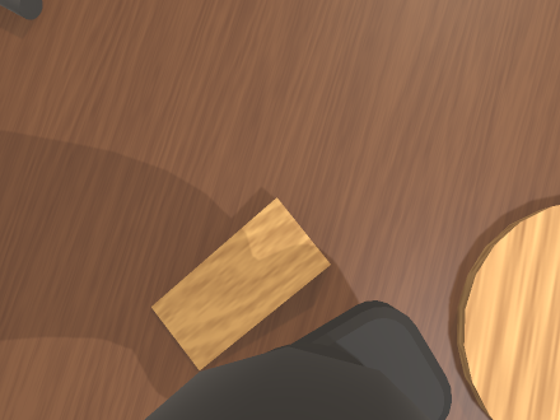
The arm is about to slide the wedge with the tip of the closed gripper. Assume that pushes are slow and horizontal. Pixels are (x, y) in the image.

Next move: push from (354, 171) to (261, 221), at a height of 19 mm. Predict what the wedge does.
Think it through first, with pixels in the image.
In the image, it goes mostly left.
The center of mass is at (256, 272).
The push's line passes above the center of mass.
Pushing left, above the center of mass, turns it counterclockwise.
Answer: It slides, and turns counterclockwise by about 15° (seen from above).
